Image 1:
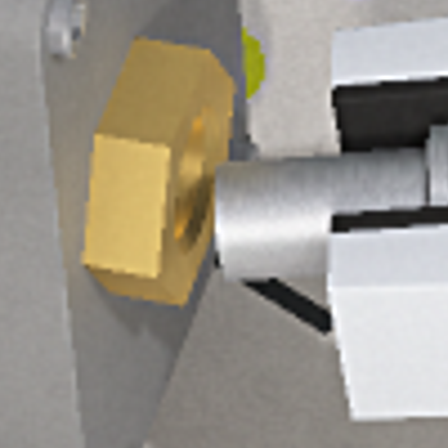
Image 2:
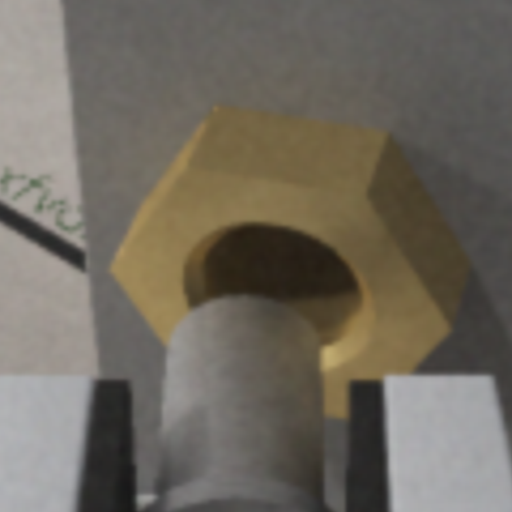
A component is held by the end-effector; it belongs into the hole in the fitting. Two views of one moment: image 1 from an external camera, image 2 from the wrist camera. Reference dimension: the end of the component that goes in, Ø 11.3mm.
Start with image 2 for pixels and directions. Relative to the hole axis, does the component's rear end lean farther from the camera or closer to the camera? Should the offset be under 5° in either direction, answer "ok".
Closer
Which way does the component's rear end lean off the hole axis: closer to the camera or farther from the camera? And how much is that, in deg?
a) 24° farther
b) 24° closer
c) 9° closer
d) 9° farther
c
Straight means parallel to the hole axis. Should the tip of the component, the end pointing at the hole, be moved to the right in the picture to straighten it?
Yes
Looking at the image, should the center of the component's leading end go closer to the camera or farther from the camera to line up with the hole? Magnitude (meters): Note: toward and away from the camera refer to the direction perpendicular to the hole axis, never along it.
0.0039 m closer
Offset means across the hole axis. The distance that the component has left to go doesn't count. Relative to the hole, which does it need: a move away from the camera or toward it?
toward
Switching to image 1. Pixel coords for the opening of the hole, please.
(196, 179)
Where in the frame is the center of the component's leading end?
(222, 222)
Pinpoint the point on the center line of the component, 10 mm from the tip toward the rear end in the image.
(327, 214)
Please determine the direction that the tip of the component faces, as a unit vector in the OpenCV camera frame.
[-0.99, 0.08, 0.08]
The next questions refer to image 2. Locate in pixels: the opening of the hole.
(277, 299)
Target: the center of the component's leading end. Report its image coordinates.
(245, 356)
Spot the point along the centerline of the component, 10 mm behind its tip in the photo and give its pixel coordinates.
(241, 451)
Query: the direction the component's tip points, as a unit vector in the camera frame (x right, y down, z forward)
[0.00, -0.53, 0.85]
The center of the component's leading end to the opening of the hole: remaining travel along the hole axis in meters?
0.0029 m
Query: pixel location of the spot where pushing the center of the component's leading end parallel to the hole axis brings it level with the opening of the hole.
(255, 330)
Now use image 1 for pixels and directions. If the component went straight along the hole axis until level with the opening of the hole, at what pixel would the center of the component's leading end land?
(193, 217)
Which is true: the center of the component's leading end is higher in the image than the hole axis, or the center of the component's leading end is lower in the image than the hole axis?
Lower
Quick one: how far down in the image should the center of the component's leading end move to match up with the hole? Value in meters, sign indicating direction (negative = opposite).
-0.0036
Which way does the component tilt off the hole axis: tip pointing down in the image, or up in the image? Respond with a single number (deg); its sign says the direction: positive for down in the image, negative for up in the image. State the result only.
15
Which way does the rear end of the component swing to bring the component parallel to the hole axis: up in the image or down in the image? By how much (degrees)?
15° down
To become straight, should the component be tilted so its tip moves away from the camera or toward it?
It should be tilted so its tip moves away from the camera.
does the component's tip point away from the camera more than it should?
no
